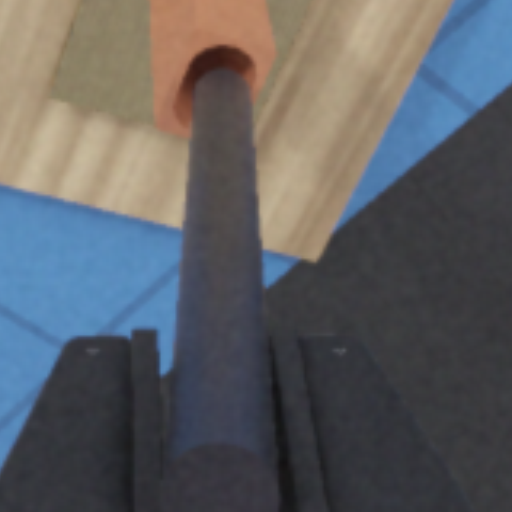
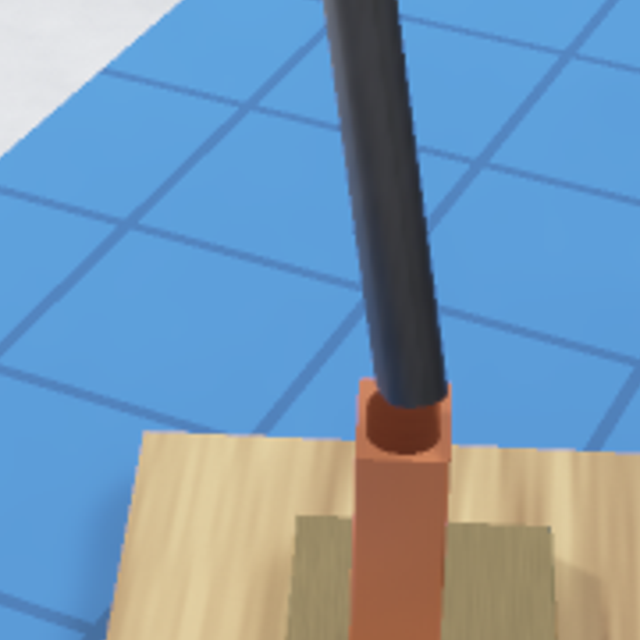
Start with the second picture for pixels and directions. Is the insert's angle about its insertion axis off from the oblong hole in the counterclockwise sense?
Yes.

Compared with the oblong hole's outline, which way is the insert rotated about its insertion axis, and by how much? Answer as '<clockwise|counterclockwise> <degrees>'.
counterclockwise 18

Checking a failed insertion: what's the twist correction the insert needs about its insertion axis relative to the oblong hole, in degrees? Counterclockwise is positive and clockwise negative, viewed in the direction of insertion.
-18°

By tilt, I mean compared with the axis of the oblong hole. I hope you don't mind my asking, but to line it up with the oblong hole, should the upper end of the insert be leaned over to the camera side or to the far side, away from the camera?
Camera side

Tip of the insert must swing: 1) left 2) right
1

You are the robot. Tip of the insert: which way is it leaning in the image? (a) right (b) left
a

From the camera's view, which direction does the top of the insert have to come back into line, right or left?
Right

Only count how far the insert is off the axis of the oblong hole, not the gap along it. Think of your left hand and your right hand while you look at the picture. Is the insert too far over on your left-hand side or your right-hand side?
It's too far over on the right-hand side.

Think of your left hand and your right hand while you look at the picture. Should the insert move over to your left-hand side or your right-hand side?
It should move over to the left-hand side.
